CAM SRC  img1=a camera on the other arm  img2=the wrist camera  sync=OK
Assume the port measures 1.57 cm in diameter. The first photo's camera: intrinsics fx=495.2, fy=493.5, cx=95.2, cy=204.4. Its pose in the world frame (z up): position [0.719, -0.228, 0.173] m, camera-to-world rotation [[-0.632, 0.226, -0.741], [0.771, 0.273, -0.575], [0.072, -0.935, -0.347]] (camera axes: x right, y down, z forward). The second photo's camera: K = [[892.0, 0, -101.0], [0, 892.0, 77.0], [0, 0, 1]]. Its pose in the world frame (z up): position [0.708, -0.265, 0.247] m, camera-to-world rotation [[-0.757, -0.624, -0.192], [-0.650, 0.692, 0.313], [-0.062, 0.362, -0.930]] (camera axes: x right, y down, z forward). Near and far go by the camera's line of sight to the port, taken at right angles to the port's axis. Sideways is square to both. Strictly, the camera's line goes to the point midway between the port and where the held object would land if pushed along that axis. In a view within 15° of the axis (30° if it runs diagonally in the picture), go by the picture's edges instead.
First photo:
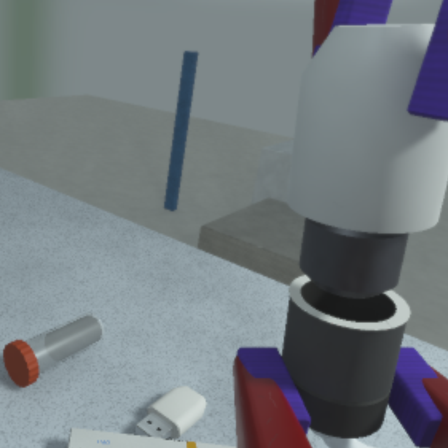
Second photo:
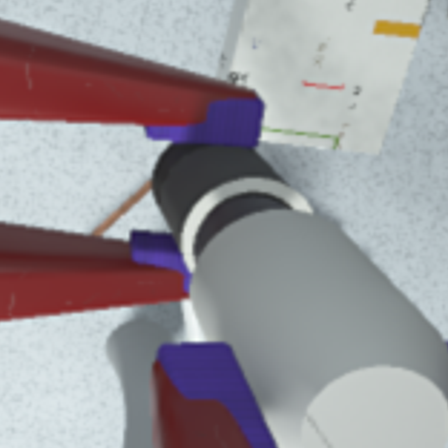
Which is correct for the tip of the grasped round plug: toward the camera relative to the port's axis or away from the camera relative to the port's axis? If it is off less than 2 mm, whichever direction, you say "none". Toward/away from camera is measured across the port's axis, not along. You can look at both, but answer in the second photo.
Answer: toward
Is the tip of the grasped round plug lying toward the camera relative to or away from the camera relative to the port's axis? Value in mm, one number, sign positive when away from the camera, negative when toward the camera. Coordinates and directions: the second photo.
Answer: -3.6
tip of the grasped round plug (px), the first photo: (344, 282)
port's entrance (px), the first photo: (346, 298)
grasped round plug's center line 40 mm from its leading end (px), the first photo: (387, 39)
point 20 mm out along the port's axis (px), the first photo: (365, 195)
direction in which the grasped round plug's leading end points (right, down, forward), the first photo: [0.02, 0.94, 0.35]
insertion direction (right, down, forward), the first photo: [0.02, 0.94, 0.35]
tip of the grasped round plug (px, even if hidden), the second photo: (242, 238)
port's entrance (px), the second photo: (249, 239)
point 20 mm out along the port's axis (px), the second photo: (299, 309)
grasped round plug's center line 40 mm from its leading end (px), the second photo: (366, 416)
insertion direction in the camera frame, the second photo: [0.06, -0.27, 0.96]
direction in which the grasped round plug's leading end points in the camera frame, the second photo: [0.06, -0.27, 0.96]
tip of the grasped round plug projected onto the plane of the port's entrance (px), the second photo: (232, 223)
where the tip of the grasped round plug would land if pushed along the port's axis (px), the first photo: (340, 307)
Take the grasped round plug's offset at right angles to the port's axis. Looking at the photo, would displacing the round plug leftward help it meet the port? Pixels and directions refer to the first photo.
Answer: No
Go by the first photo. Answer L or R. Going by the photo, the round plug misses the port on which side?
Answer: L
